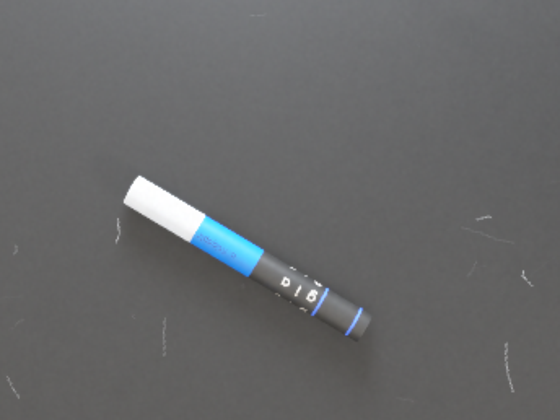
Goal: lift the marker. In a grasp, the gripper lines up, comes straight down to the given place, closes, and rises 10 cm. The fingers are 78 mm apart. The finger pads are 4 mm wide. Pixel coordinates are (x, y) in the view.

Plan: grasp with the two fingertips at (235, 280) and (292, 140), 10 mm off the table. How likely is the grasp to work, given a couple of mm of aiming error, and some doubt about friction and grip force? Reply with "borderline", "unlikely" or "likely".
borderline
